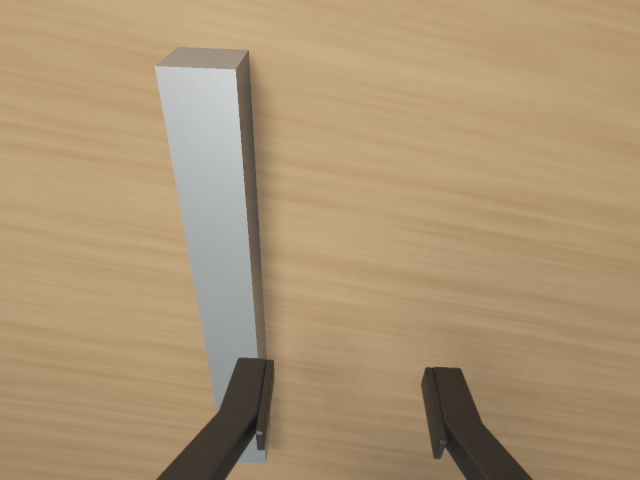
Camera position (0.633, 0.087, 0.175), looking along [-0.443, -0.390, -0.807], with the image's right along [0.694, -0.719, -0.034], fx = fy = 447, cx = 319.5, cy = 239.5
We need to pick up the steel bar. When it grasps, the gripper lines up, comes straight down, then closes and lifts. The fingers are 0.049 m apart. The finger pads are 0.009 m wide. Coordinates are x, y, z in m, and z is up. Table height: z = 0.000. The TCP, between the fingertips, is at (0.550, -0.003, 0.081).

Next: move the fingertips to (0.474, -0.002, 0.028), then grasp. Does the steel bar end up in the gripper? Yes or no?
No

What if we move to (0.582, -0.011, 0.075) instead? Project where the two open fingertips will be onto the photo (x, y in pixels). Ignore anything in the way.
(362, 321) and (517, 328)

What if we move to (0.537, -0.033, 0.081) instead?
(315, 421) and (447, 427)

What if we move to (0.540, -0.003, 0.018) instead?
(276, 264) and (384, 269)

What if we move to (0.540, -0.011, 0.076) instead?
(275, 379) and (412, 385)

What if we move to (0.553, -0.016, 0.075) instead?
(312, 367) and (451, 374)

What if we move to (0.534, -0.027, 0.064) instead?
(301, 378) and (424, 384)

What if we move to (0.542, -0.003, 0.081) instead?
(260, 377) and (405, 384)
